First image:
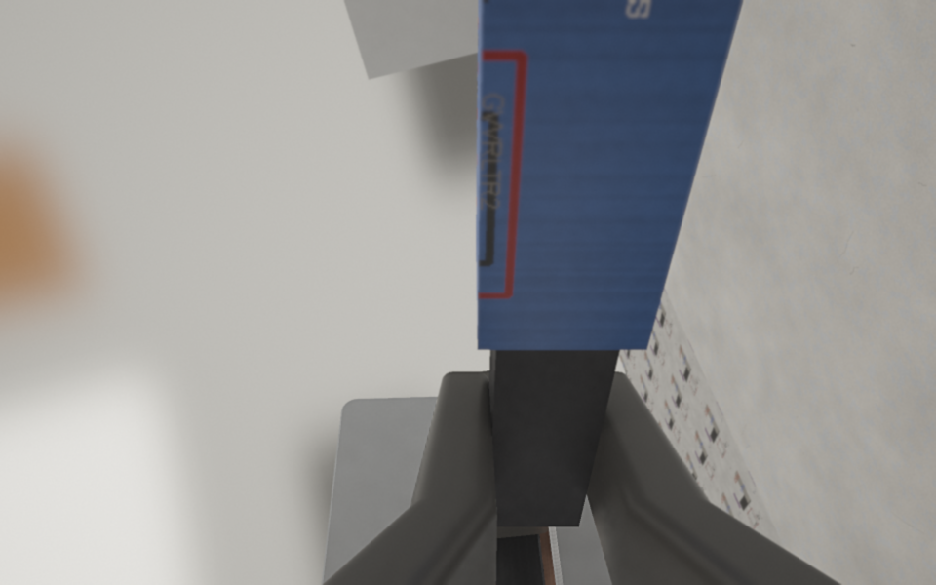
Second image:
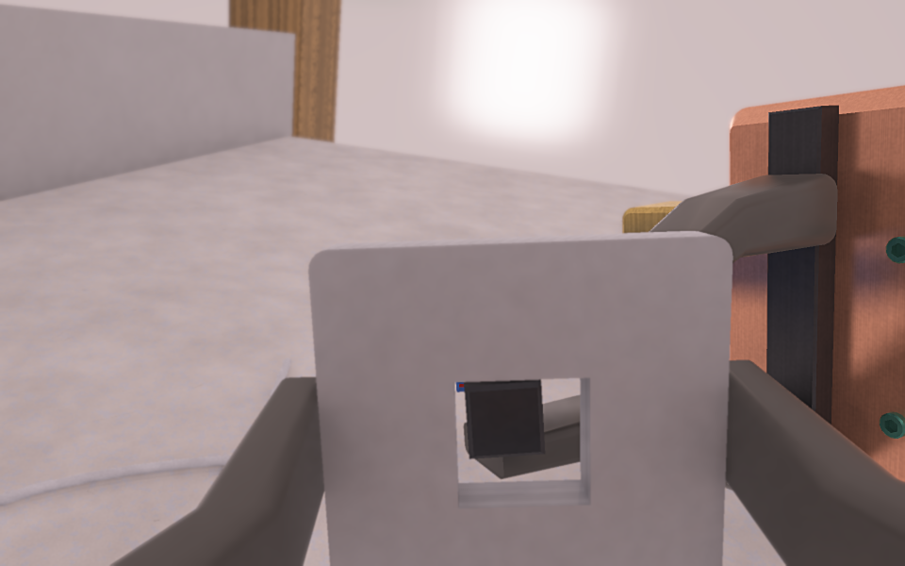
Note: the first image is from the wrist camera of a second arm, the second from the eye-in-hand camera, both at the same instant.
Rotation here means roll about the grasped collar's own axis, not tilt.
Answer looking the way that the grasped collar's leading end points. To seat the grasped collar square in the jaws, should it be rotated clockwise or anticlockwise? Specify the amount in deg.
0 degrees
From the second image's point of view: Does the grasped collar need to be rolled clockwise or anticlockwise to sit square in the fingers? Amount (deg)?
0 degrees
